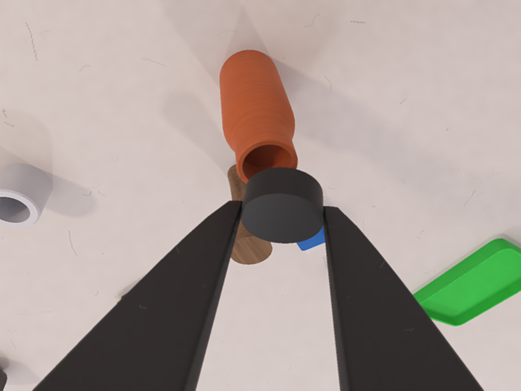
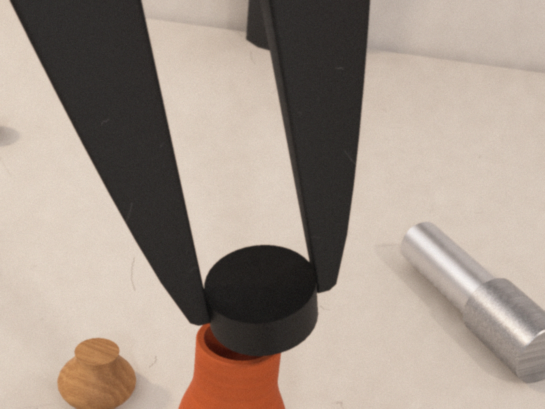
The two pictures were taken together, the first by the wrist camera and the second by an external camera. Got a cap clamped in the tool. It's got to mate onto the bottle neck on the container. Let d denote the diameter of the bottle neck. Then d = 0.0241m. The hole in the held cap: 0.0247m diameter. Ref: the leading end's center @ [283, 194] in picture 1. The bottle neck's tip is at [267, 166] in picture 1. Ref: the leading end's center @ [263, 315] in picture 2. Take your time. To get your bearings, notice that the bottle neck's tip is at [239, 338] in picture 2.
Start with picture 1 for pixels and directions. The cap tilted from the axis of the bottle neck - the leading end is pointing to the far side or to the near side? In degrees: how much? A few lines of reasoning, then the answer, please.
Leading end at [283, 194]
10 mm back along its center line: [282, 215]
If it were straight, that would be at [288, 212]
The difference has a component of 1.9 px to the far side
At about 1.96 px/mm, that's 1.9 / 1.96 = 1.0 mm
Its back end leans asin(1.0 / 10) = 6° that way, so its leading end points to the near side
So: near side, 6°
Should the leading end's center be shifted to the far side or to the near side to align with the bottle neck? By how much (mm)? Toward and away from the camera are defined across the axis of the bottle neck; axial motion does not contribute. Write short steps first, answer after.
Picture 1: leading end at [283, 194], bottle neck at [267, 166]
Picture 2: leading end at [263, 315], bottle neck at [239, 338]
Let g be the gap along the axis, d the offset away from picture 1's camera, and s the offset to the right in picture 1
s ≈ 3.5 mm
In picture 1 it looks 11.6 mm out along the axis: 0.61 g + 0.79 d - 0.02 s = 11.6
In picture 2 it looks 6.7 mm out along the axis: 0.81 g - 0.52 d + 0.29 s = 6.7
Solving: g = 11.0 mm, d = 6.3 mm
So: near side, 6.3 mm
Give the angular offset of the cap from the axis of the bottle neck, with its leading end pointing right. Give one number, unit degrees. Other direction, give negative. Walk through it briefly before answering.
Leading end at [283, 194]
10 mm back along its center line: [282, 215]
If it were straight, that would be at [288, 212]
The difference has a component of 6.5 px left
At about 2.81 px/mm, that's 6.5 / 2.81 = 2.3 mm
Its back end leans asin(2.3 / 10) = 13° that way, so its leading end points right
So: 13
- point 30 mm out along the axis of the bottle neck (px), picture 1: [279, 221]
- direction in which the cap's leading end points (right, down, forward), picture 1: [0.09, -0.76, 0.64]
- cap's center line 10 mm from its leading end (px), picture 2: [260, 288]
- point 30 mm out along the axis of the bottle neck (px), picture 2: [247, 246]
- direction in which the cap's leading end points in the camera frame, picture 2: [0.07, 0.77, 0.63]
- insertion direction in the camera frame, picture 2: [-0.09, 0.88, 0.47]
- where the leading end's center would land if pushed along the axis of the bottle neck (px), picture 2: [260, 348]
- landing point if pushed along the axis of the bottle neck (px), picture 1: [279, 176]
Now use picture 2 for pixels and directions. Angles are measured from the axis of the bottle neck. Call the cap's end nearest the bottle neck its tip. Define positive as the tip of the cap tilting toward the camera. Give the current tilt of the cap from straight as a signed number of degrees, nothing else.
-11
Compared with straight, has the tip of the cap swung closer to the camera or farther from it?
farther
